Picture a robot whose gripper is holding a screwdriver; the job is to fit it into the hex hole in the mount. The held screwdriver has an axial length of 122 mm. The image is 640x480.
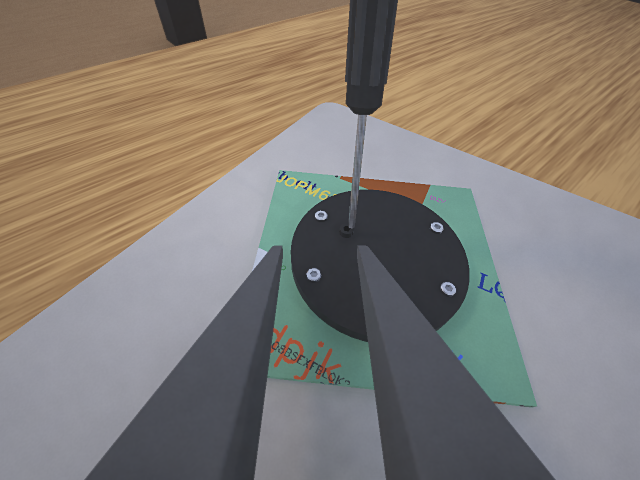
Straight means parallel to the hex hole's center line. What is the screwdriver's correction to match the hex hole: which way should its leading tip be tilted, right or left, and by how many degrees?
Left, 5 degrees
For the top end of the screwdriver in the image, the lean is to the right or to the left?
left
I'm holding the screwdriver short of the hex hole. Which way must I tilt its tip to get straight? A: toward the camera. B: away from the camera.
B
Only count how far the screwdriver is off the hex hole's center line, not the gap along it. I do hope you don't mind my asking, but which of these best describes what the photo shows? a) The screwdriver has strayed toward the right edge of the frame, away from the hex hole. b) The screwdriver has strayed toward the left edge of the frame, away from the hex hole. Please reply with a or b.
a
